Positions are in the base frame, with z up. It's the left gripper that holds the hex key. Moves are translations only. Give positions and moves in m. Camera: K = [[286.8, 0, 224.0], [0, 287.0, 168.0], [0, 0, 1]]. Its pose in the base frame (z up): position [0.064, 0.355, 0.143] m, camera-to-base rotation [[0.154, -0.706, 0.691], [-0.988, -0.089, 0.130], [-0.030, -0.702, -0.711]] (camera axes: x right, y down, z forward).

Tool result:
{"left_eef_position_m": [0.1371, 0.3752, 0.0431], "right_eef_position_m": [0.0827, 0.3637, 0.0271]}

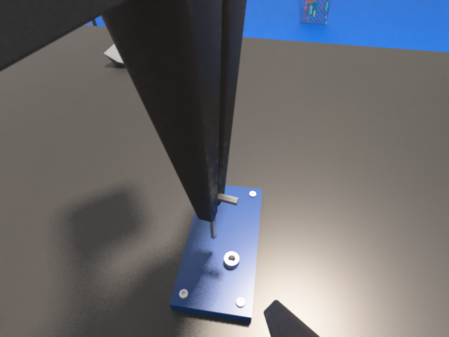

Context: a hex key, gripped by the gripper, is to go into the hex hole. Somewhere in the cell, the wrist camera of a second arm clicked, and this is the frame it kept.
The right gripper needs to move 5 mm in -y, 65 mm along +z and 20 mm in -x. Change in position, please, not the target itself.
[-0.0200, -0.0050, 0.0650]
